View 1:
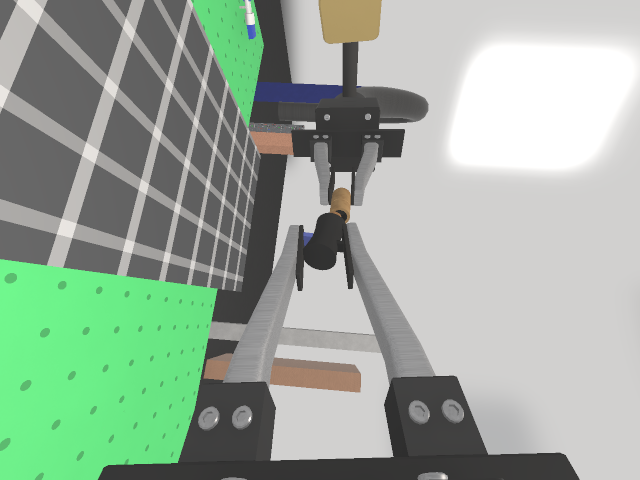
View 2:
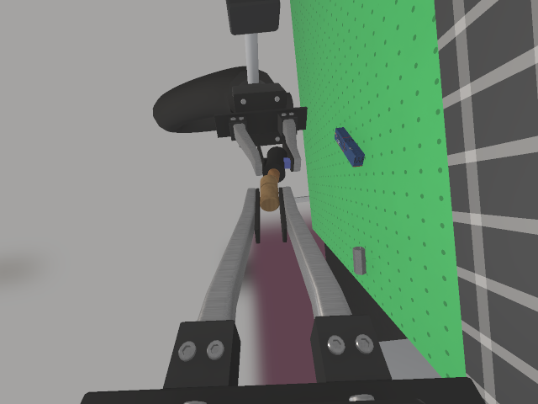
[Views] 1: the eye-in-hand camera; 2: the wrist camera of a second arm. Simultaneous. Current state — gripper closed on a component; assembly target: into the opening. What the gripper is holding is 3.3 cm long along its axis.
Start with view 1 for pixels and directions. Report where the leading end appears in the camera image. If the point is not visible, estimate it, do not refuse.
(334, 217)
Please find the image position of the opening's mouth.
(339, 216)
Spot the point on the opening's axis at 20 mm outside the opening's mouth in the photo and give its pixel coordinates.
(337, 239)
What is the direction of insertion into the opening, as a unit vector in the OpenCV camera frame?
[0.11, -0.63, 0.77]
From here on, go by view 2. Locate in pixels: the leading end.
(272, 180)
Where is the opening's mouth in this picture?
(268, 182)
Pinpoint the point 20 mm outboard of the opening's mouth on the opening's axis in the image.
(268, 166)
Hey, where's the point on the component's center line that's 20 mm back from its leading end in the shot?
(275, 164)
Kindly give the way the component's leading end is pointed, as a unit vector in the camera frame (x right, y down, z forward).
[-0.12, 0.64, -0.76]
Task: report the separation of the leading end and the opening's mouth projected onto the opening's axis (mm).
1.5
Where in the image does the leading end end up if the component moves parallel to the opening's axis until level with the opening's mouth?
(272, 181)
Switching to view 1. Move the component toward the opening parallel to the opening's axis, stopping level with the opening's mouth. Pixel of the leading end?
(334, 216)
